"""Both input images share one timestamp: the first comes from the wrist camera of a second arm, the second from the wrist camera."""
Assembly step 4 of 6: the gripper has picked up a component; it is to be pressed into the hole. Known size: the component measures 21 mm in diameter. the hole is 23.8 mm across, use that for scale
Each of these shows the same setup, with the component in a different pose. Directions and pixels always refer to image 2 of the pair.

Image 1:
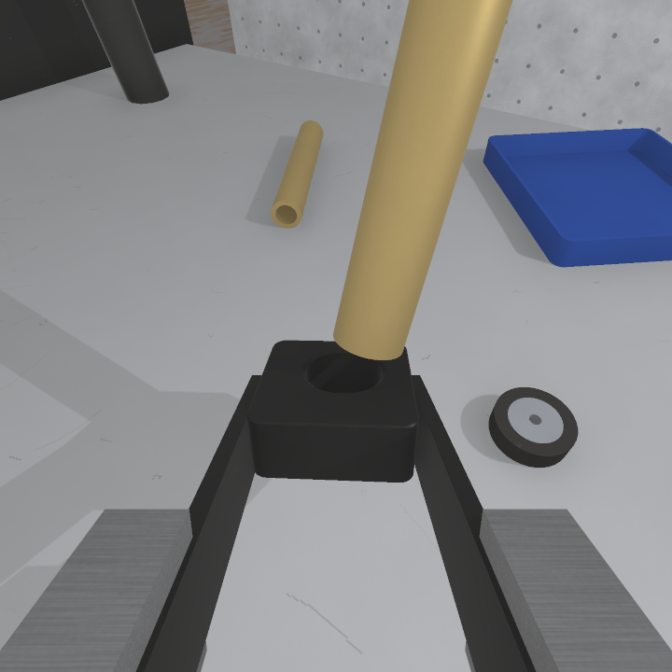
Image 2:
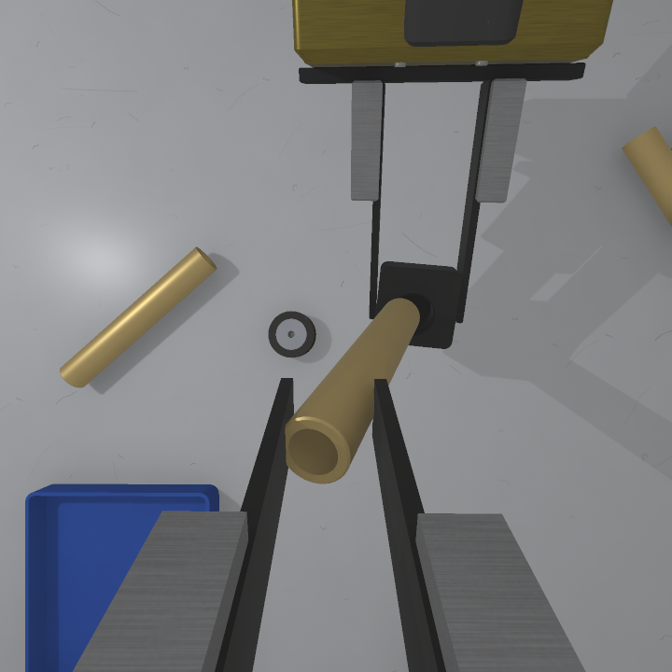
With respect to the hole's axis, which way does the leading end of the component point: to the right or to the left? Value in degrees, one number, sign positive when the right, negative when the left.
+12

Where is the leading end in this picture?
(400, 316)

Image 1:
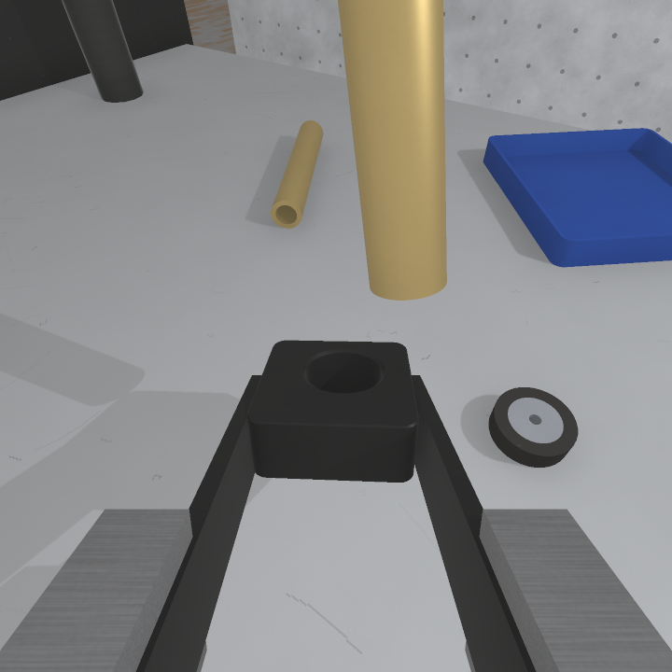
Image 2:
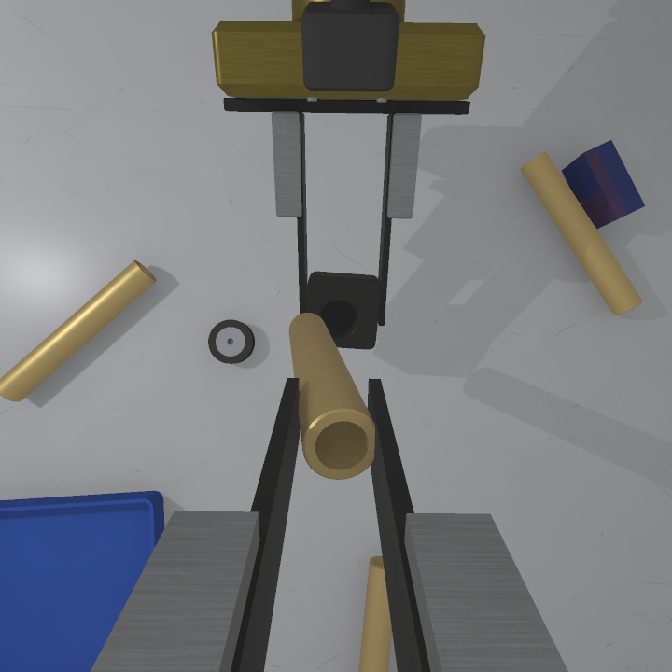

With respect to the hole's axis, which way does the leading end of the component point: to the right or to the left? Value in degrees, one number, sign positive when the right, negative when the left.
-8

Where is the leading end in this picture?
(307, 330)

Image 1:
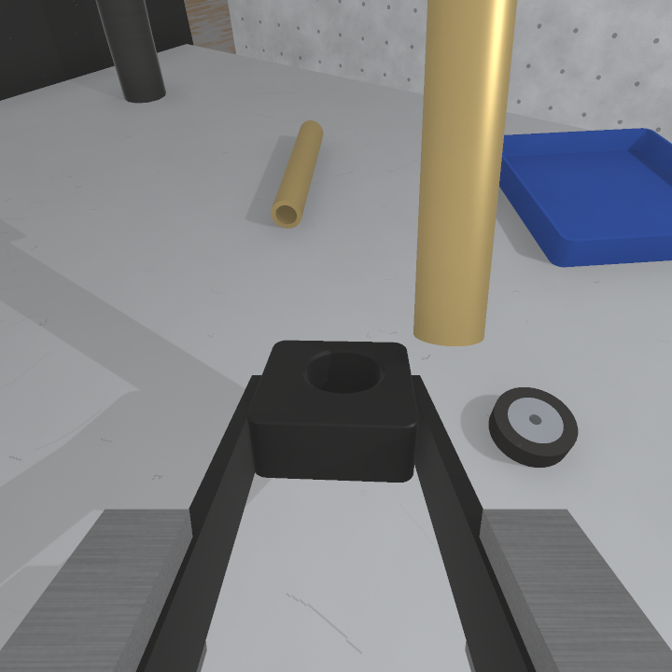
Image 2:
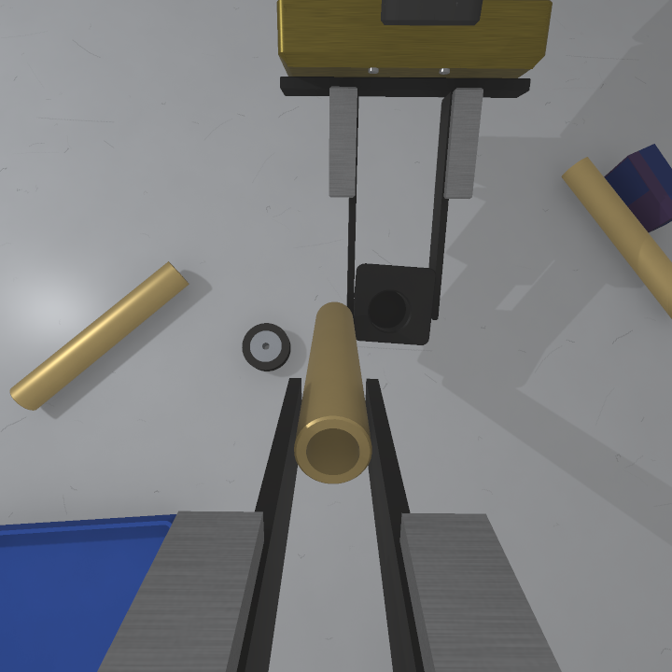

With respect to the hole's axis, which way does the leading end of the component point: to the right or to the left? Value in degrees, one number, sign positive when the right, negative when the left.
0

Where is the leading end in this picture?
(334, 320)
